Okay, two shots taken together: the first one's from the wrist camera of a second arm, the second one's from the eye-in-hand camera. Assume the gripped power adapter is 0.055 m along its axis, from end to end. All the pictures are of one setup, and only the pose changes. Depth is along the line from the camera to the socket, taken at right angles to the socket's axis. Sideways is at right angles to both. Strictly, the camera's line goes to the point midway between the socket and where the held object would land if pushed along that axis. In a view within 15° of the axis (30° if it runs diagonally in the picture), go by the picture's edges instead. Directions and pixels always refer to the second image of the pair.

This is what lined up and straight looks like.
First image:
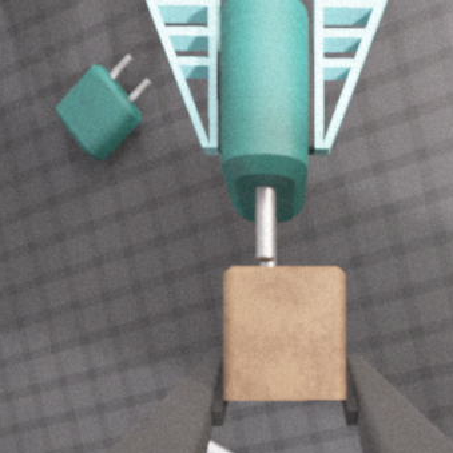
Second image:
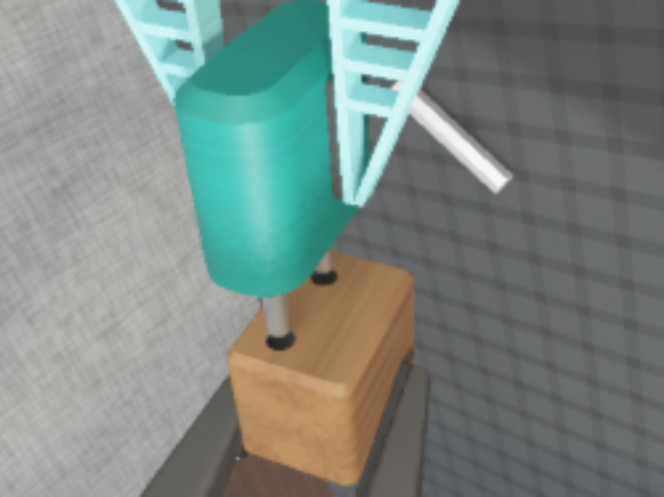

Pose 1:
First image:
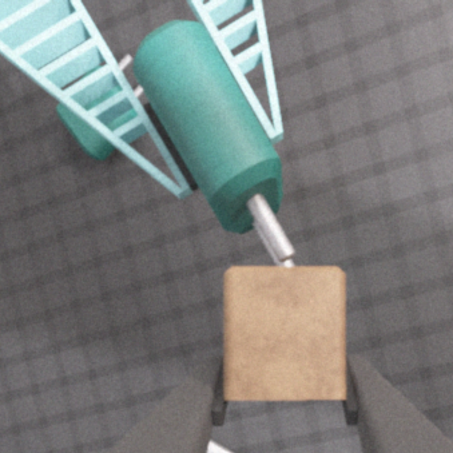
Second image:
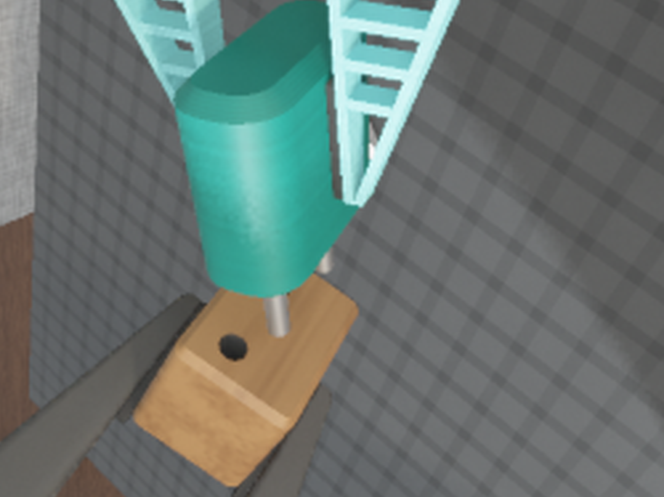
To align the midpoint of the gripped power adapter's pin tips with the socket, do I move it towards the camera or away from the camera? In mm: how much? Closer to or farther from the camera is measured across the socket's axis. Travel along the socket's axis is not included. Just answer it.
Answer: Towards, 6.0 mm

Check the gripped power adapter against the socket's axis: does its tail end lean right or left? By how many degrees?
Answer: Left, 30 degrees

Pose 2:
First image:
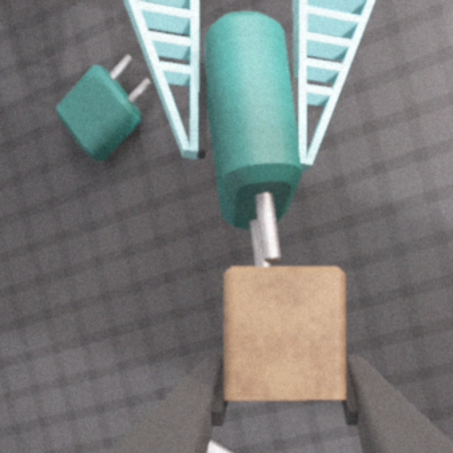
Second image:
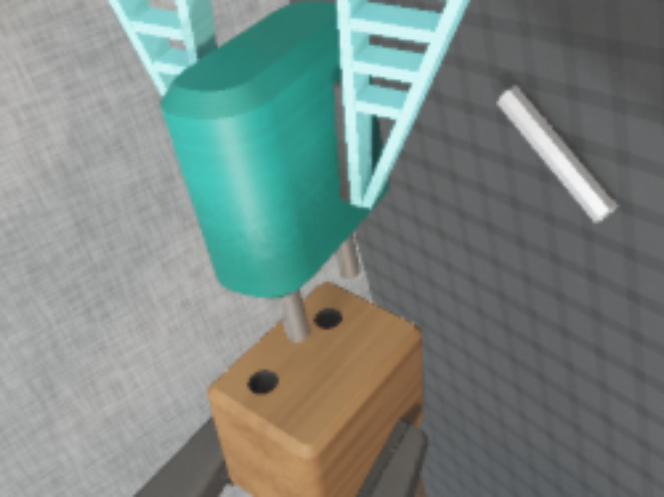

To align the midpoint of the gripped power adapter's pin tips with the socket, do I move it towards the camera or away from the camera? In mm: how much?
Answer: Towards, 6.5 mm

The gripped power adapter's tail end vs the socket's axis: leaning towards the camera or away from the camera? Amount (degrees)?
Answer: Away, 6 degrees

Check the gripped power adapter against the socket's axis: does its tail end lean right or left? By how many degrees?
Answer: Left, 5 degrees

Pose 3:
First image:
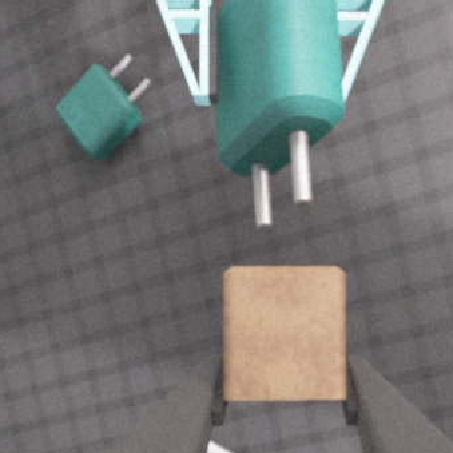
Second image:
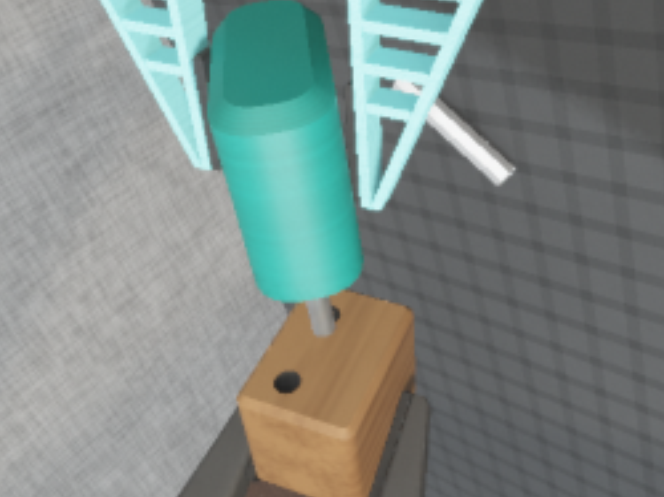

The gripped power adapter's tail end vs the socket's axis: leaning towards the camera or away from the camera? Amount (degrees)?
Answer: Away, 2 degrees

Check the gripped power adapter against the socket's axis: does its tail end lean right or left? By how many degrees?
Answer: Left, 3 degrees

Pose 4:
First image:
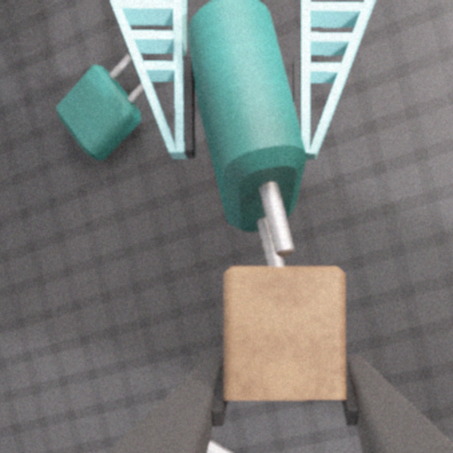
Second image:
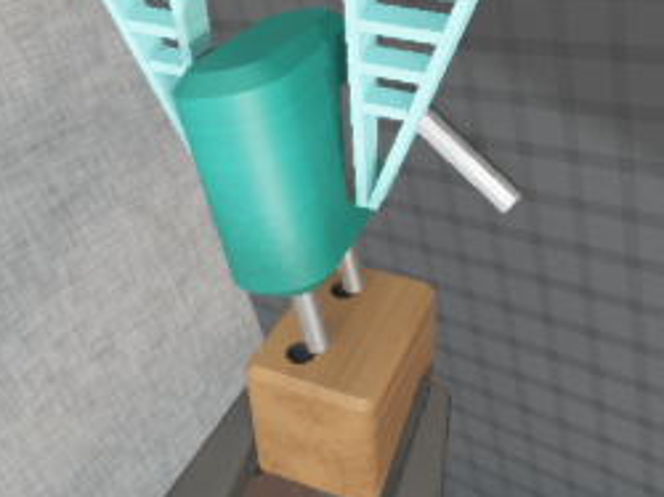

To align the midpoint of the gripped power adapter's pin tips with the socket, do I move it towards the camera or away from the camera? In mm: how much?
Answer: Away, 2.5 mm

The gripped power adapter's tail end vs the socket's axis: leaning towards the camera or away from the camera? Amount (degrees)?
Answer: Away, 11 degrees

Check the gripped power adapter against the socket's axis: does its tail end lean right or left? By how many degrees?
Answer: Left, 10 degrees
